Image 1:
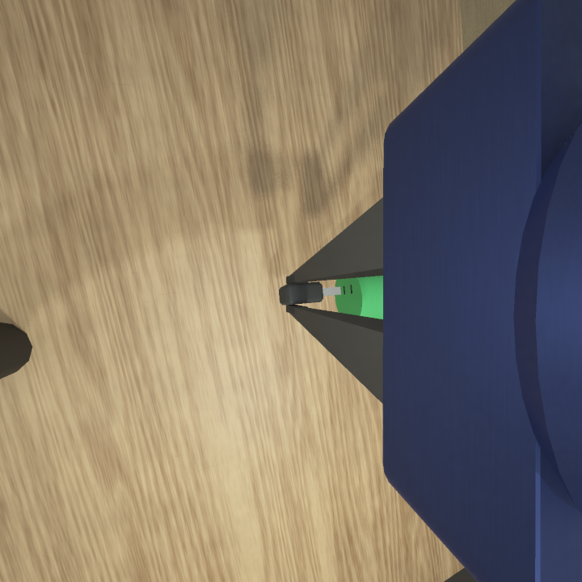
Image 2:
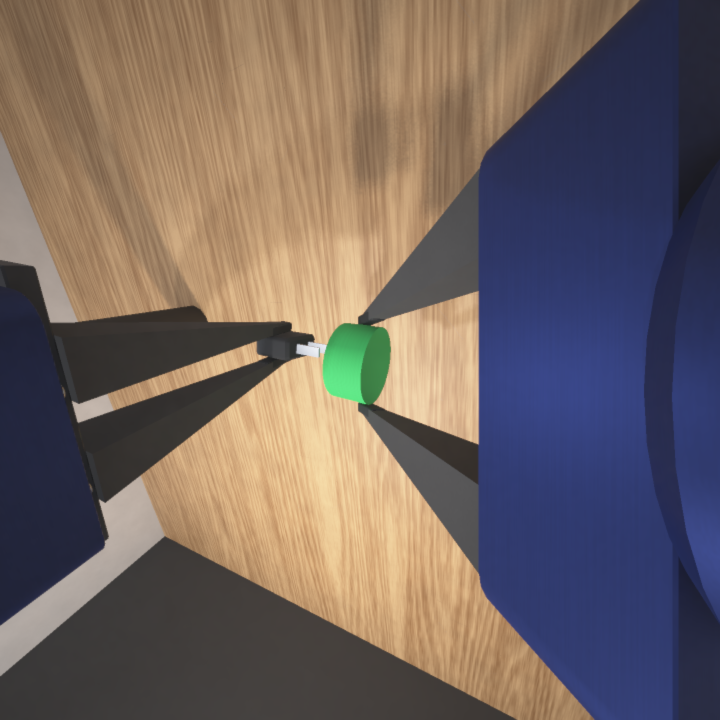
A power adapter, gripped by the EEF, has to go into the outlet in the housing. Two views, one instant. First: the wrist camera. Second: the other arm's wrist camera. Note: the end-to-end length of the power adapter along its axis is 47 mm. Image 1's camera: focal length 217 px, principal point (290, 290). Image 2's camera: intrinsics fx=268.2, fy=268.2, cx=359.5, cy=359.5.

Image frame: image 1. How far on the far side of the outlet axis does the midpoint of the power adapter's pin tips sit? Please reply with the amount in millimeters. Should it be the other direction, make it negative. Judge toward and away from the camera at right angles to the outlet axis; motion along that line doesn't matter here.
-2.4
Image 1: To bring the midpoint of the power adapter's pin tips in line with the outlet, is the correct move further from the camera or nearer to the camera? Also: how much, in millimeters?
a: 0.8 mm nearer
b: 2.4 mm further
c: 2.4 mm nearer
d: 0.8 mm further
b
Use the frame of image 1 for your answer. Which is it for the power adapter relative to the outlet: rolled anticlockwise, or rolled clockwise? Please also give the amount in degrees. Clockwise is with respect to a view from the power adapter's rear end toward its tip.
0°
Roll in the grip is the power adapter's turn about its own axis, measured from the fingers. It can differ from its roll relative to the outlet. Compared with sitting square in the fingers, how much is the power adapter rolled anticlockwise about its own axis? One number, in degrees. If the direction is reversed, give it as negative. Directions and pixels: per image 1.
4
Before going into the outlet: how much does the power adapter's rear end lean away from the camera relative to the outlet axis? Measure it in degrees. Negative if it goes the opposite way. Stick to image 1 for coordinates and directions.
0
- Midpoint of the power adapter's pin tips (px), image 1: (337, 291)
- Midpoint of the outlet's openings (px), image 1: (347, 289)
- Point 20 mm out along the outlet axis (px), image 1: (325, 291)
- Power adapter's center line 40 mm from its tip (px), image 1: (290, 294)
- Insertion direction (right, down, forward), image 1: [0.97, -0.07, 0.23]
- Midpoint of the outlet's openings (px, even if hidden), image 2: (341, 352)
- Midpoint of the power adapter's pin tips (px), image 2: (325, 351)
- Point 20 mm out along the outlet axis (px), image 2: (315, 347)
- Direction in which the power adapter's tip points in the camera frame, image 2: [0.90, 0.17, -0.41]
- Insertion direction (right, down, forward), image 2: [0.90, 0.17, -0.41]
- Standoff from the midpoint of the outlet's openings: 10.9 mm
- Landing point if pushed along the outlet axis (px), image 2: (339, 353)
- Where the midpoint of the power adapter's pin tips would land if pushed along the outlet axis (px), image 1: (349, 290)
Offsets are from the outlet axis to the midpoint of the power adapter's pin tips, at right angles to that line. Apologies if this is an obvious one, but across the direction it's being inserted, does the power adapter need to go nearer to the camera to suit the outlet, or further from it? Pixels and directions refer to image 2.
further
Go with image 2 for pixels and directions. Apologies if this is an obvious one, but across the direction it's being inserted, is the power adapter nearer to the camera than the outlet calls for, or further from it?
nearer
